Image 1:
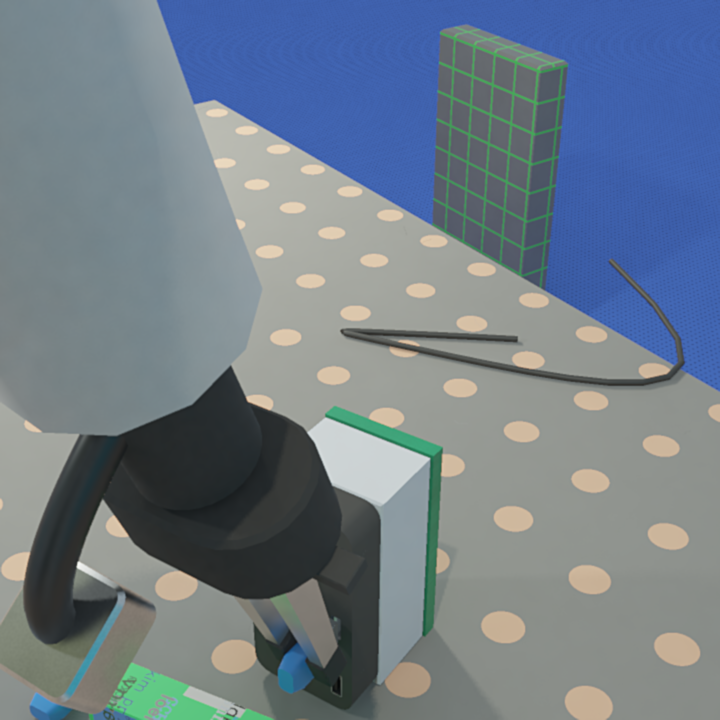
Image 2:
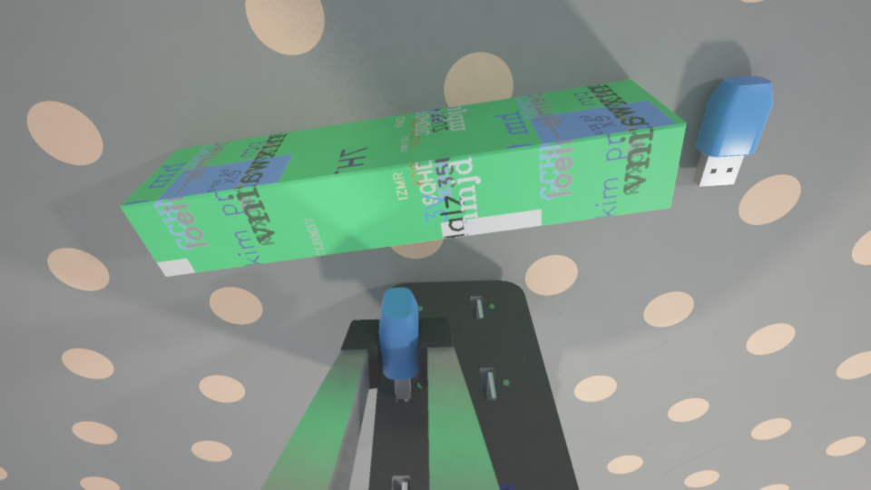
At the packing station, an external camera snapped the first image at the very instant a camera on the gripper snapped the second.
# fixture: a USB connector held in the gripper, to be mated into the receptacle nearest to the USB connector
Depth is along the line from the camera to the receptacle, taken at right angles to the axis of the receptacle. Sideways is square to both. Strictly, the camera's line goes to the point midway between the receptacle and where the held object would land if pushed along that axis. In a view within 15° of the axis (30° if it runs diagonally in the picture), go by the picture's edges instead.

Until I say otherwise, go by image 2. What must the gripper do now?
It's lined up and straight, so push it straight in.

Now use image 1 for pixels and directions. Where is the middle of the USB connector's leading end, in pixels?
(333, 629)

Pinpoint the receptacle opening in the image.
(335, 627)

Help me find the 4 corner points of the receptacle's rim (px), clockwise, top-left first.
(331, 615), (340, 619), (340, 640), (331, 635)

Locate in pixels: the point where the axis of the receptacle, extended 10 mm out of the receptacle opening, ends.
(322, 642)

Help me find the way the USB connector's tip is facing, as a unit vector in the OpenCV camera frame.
[0.55, -0.44, 0.71]

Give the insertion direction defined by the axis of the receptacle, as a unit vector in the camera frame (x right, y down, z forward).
[0.55, -0.44, 0.71]

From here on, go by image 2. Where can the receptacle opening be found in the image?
(404, 386)

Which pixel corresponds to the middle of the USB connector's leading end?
(403, 383)

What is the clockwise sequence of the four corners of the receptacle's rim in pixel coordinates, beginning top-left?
(397, 370), (411, 370), (411, 402), (395, 403)

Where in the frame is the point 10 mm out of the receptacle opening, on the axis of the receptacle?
(402, 365)

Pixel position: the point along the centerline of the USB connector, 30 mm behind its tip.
(398, 313)

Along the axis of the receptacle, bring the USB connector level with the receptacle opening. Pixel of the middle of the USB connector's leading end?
(404, 386)

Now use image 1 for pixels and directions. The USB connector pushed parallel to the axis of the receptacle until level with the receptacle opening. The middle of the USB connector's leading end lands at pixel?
(335, 627)

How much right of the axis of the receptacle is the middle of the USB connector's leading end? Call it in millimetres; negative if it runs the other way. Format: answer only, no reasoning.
0

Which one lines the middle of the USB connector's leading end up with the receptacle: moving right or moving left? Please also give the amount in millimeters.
0 mm
